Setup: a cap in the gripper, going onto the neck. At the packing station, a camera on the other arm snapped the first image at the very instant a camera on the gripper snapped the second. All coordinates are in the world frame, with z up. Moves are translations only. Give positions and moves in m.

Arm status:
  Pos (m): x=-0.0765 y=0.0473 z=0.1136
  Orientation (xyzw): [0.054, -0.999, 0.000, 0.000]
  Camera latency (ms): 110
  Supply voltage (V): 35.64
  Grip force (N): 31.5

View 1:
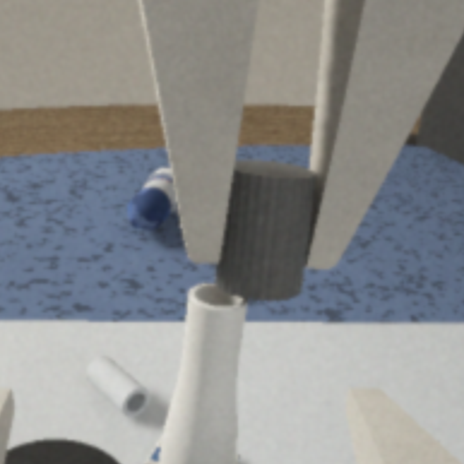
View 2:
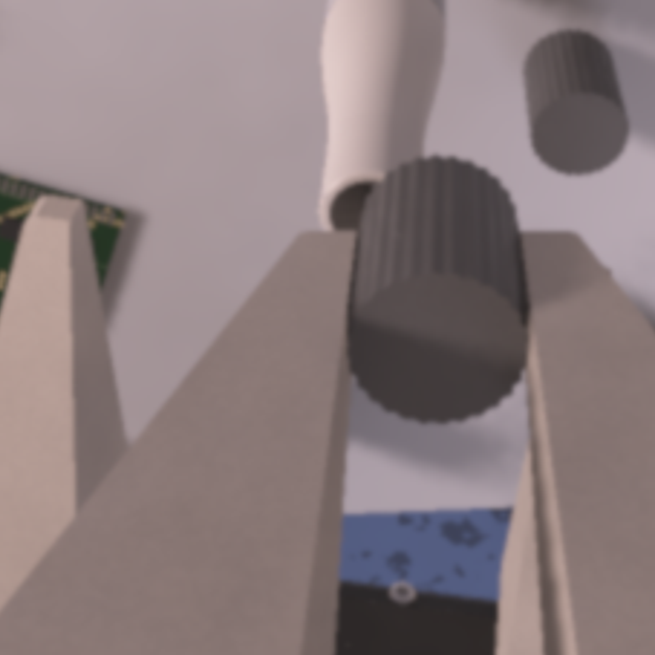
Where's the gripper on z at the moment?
0.1136 m
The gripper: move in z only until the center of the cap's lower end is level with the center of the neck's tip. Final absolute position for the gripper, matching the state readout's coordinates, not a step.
x=-0.0765 y=0.0473 z=0.1110
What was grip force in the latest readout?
31.5 N
